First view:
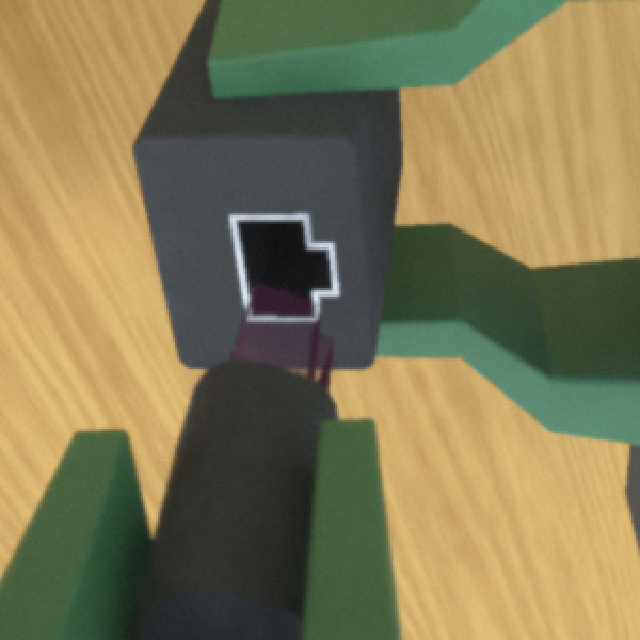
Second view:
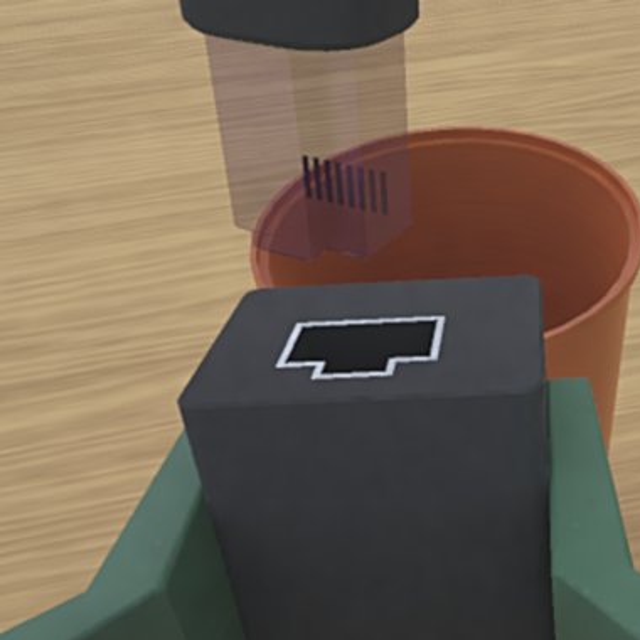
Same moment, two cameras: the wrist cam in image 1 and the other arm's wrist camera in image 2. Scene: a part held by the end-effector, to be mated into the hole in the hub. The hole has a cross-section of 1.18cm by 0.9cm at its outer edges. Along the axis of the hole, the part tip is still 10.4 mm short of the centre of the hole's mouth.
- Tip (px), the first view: (272, 341)
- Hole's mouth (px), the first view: (276, 269)
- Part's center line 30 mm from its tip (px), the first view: (239, 544)
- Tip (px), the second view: (324, 227)
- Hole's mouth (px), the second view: (363, 341)
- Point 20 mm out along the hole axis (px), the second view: (323, 95)
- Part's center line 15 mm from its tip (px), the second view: (304, 23)
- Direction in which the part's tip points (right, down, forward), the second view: [-0.04, 0.81, 0.58]
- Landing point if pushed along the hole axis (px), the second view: (345, 347)
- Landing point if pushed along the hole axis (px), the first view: (287, 281)

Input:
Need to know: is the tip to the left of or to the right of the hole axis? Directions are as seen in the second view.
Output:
Left

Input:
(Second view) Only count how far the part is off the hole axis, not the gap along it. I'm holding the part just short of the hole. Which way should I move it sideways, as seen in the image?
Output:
Right.

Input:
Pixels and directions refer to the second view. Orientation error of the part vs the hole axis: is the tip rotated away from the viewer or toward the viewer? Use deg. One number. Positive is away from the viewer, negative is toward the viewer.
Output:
+5.6

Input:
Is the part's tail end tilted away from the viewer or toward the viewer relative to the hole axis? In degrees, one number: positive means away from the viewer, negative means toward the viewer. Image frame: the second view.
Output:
-5.6

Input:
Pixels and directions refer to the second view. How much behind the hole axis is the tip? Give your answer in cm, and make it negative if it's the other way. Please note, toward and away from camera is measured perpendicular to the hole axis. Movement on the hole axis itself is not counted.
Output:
-0.06

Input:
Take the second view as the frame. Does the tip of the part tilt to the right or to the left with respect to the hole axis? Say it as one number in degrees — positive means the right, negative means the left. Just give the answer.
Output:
-4.0

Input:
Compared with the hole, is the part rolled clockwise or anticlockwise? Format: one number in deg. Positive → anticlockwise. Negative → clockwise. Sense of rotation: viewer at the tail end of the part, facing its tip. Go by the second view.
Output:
-22.6

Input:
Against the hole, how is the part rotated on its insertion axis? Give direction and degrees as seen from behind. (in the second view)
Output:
Clockwise 22.6°
